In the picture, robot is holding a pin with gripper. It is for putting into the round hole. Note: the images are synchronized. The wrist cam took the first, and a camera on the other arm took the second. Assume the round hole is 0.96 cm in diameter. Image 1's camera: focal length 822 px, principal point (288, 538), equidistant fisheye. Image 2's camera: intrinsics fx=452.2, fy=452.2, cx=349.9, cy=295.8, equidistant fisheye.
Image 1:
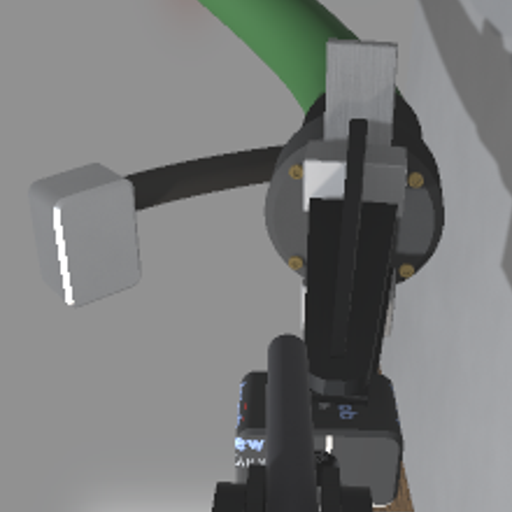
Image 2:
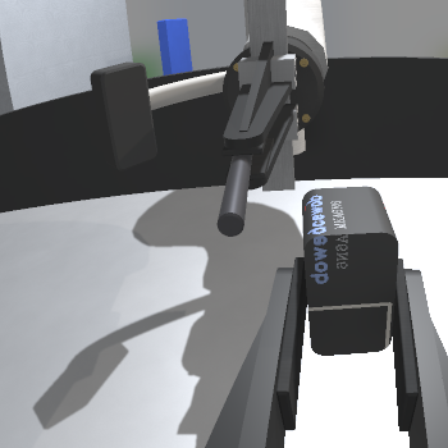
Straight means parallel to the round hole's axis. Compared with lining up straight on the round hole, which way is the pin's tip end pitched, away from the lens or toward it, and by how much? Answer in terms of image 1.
Away from the lens, 3°
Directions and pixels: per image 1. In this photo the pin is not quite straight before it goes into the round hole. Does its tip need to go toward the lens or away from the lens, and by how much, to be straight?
Toward the lens, 3°
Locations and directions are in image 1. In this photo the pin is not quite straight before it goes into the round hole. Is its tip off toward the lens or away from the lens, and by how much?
Away from the lens, 3°
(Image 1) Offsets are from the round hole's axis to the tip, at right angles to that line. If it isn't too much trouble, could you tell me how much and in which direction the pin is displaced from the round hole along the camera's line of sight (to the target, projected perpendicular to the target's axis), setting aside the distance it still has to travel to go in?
29.1 mm toward the camera
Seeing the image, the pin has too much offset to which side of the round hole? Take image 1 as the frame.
The left
